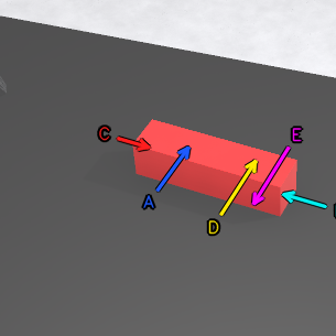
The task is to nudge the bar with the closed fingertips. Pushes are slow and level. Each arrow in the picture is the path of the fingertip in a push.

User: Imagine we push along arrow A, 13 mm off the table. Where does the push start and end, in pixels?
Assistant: From [157, 189] to [188, 148]

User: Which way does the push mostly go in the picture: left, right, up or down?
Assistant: up

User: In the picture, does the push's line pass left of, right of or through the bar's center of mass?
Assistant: Left of it

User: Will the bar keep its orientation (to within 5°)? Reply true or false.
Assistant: false
